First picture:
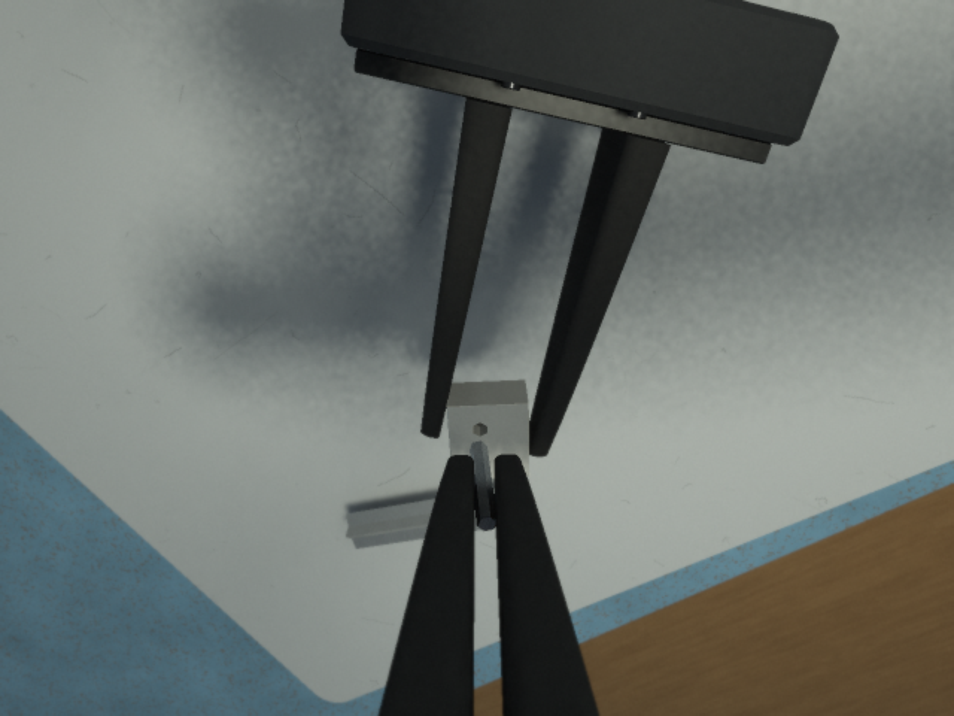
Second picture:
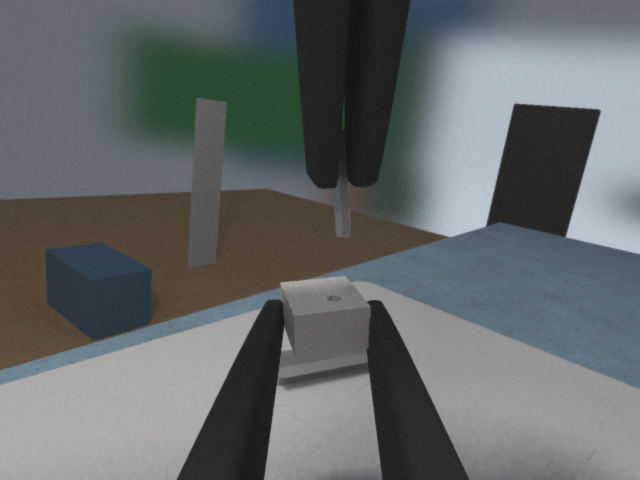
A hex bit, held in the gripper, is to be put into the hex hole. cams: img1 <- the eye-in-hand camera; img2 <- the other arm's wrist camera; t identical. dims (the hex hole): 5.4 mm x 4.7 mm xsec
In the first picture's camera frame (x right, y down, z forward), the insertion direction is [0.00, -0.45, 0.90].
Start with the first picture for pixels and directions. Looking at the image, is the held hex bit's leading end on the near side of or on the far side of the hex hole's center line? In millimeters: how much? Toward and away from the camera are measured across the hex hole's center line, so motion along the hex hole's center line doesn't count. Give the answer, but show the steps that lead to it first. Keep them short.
The first picture: leading end at (478, 447), hex hole at (479, 429)
The second picture: leading end at (343, 235), hex hole at (334, 298)
Let g be the gap along the axis, d the offset away from the first picture's camera, and s the offset to the right in the first picture
s ≈ -0.6 mm
In the first picture it looks 5.0 mm out along the axis: 0.54 g + 0.84 d = 5.0
In the second picture it looks 19.3 mm out along the axis: 0.91 g + 0.4 d - 0.1 s = 19.3
Solving: g = 25.8 mm, d = -10.6 mm
Answer: 10.6 mm to the near side
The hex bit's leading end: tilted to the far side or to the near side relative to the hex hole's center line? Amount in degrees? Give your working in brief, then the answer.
If it were straight, the hex bit would be seen about 34° from end-on
It's seen about 34° from end-on
Its rear end leans 34 - 34 = 0°
Answer: 0°
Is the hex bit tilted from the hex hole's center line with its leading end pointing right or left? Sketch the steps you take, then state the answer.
Leading end at (478, 447)
30 mm back along its center line: (486, 518)
If it were straight, that would be at (479, 518)
The difference has a component of 7.5 px right
At about 4.16 px/mm, that's 7.5 / 4.16 = 1.8 mm
Its rear end leans asin(1.8 / 30) = 3° that way, so its leading end points left
Answer: left
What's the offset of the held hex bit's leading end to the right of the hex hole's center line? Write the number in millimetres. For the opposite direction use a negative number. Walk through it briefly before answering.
Leading end at (478, 447), hex hole at (479, 429)
Gap along the axis ≈ 26.0 mm
Pushed straight in, it lands at (477, 400)
Its miss has a component of 1.7 px left
Scale that way ≈ 3.11 px/mm
Offset = 1.7 / 3.11 = 0.5 mm
Answer: -0.5
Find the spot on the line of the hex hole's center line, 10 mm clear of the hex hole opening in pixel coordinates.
(480, 447)
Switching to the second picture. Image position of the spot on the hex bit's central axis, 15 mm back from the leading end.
(340, 188)
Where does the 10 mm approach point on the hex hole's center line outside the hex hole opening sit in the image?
(333, 271)
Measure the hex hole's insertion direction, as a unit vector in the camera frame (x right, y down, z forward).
[0.01, 0.96, 0.29]
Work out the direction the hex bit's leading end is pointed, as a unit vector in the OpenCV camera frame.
[0.07, 0.95, 0.30]
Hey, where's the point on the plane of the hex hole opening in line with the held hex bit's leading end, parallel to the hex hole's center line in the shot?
(343, 311)
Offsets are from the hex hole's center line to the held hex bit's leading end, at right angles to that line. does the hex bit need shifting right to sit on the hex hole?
no
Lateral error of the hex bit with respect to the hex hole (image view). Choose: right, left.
Right
